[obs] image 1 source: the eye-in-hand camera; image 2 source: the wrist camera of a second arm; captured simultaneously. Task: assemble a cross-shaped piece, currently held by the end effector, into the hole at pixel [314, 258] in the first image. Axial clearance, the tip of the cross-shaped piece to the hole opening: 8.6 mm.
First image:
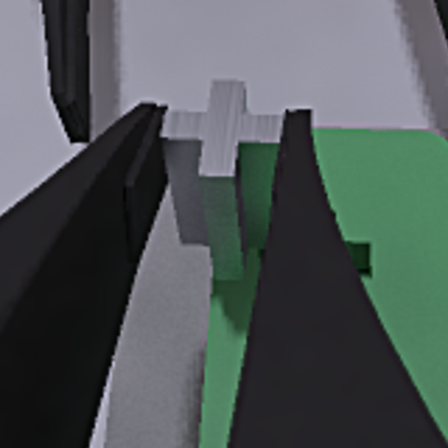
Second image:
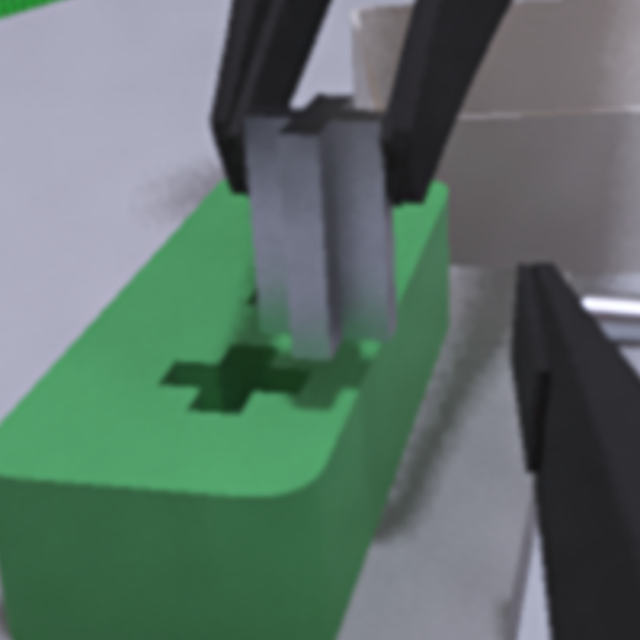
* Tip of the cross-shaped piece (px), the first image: (234, 234)
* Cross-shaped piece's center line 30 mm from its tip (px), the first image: (223, 134)
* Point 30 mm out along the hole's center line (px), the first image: (314, 166)
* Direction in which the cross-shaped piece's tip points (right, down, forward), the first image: [-0.05, 0.59, 0.81]
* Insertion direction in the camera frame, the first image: [-0.05, 0.59, 0.81]
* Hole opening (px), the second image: (235, 377)
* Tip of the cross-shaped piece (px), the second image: (329, 329)
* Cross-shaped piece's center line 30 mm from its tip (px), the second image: (318, 128)
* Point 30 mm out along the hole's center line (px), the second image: (219, 185)
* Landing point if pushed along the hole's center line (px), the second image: (331, 382)
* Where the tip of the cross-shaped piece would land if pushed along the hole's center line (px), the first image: (237, 258)
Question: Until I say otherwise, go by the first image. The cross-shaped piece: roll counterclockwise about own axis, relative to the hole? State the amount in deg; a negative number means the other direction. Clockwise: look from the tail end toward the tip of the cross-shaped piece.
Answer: -2
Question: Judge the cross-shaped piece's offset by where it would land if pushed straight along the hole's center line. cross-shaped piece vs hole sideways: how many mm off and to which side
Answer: 14.5 mm, left
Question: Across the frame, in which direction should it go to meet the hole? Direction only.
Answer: right
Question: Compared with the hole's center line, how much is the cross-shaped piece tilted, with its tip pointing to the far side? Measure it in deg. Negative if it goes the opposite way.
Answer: 0
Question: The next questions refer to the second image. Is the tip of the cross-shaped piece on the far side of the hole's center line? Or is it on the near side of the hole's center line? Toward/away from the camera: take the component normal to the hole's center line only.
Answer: Near side
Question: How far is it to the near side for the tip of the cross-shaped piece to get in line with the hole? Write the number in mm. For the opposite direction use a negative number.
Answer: -3.9
